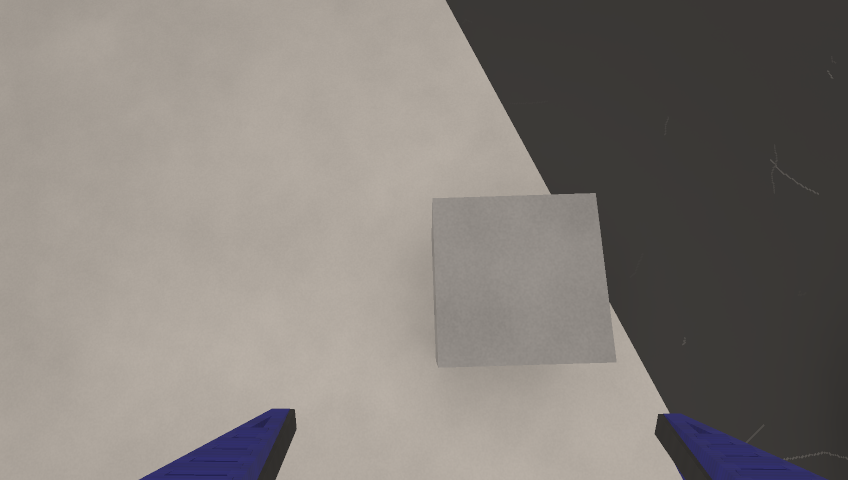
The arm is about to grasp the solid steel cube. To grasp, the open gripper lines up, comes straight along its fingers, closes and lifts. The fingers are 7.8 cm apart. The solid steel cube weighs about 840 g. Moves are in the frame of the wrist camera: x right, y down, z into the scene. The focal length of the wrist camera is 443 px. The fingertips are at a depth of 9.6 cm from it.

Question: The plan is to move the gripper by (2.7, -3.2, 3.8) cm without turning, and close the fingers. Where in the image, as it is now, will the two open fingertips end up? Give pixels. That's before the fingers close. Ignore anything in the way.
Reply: (420, 262) and (678, 264)

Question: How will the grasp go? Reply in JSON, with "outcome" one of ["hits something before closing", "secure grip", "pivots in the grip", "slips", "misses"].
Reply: {"outcome": "secure grip"}

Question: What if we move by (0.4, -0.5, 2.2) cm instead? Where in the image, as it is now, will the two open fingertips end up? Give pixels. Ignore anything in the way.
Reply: (335, 368) and (628, 371)

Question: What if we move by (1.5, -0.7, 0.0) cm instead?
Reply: (365, 388) and (725, 393)

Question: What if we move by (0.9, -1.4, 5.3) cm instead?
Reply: (369, 314) and (600, 316)

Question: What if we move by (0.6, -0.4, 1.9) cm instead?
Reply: (340, 373) and (640, 377)
